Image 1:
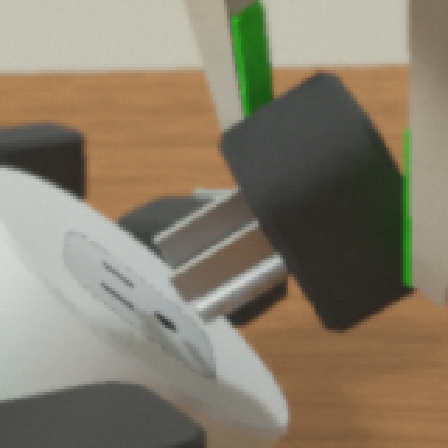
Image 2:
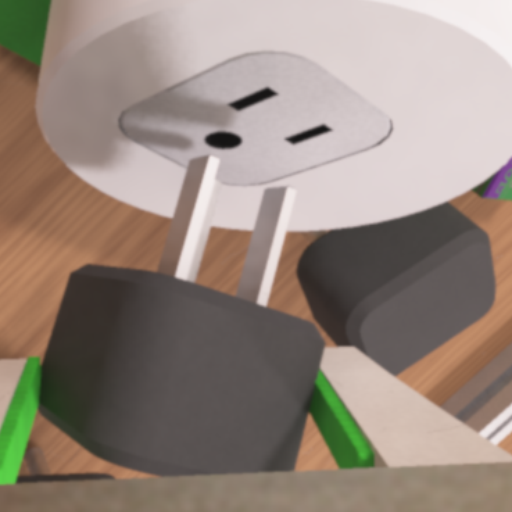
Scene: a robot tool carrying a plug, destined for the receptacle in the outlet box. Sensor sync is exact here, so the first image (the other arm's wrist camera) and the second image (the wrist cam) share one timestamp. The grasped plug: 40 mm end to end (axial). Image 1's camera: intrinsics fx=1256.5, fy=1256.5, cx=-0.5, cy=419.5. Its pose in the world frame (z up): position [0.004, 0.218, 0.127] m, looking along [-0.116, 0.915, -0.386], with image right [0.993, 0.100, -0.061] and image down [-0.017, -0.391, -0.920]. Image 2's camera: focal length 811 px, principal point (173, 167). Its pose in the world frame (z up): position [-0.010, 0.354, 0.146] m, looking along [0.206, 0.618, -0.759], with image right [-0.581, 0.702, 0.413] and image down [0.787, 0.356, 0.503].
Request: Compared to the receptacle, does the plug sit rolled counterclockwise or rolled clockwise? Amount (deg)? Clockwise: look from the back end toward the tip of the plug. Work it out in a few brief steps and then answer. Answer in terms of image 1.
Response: Across its tip, its midline runs from (160, 259) to (205, 323)
Matched to the receptacle, that would run from (158, 253) to (207, 329)
So it's rolled about 17° counterclockwise
Final answer: Counterclockwise, 17°
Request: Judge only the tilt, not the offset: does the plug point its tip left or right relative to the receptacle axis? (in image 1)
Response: Left
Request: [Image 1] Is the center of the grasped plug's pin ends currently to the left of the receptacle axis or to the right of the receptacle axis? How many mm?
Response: Right, 4.5 mm
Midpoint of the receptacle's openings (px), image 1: (140, 302)
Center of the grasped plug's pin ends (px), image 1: (183, 291)
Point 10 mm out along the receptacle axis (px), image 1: (176, 259)
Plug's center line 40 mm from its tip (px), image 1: (390, 167)
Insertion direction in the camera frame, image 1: [-0.60, 0.71, 0.37]
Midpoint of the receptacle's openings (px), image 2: (253, 128)
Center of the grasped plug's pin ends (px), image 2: (226, 174)
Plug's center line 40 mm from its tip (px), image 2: (148, 451)
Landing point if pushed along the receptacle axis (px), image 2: (227, 136)
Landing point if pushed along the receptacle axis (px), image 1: (160, 318)
